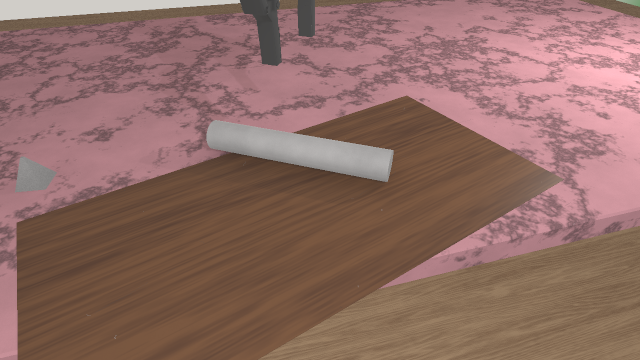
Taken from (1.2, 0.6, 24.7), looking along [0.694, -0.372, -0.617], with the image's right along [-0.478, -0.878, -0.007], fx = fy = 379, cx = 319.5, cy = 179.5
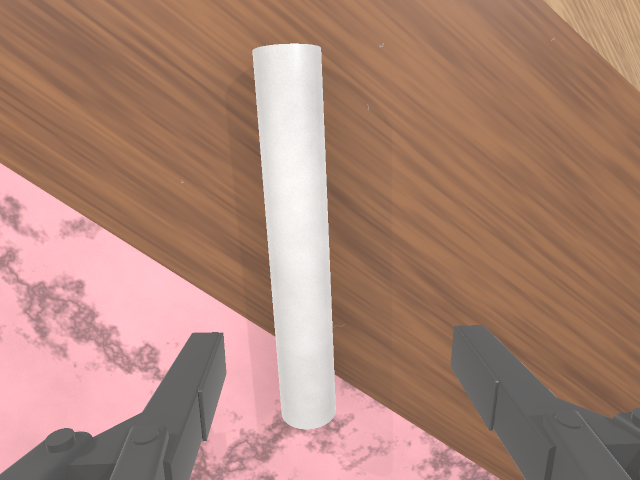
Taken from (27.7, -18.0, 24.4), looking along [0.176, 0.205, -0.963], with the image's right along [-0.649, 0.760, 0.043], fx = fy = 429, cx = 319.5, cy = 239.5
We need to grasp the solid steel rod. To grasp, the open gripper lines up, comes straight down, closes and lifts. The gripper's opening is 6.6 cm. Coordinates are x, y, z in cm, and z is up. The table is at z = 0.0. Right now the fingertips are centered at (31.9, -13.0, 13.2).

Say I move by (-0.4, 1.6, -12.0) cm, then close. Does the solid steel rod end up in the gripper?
No.

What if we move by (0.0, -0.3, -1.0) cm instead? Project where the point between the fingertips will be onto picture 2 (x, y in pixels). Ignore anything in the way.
(329, 327)

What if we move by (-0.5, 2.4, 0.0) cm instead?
(410, 384)

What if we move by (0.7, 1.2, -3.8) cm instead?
(341, 329)
